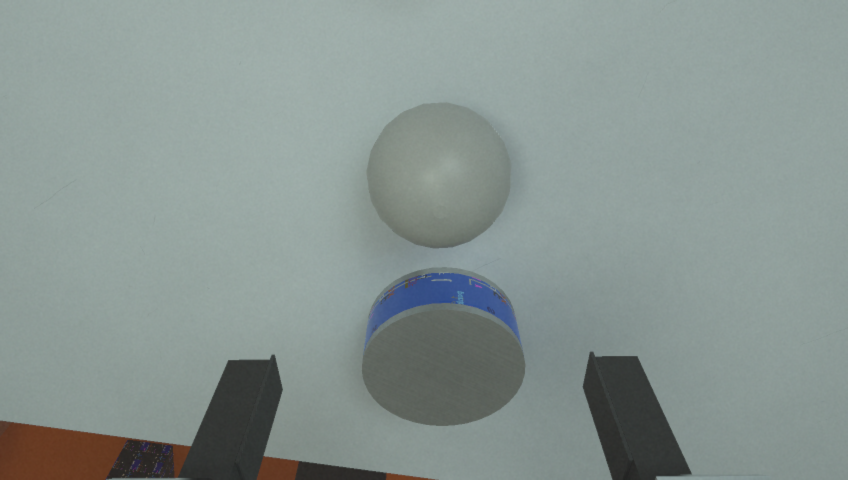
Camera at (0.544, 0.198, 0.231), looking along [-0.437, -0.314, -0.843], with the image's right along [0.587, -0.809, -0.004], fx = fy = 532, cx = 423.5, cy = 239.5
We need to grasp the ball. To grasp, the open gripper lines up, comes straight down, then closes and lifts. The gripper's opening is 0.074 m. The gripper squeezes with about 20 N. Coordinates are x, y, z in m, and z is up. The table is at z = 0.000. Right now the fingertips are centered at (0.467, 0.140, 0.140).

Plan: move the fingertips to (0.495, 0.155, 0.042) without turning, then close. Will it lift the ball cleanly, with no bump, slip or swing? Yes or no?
No

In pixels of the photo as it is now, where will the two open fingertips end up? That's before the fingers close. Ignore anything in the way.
(340, 111) and (542, 108)

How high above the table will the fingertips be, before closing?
0.042 m
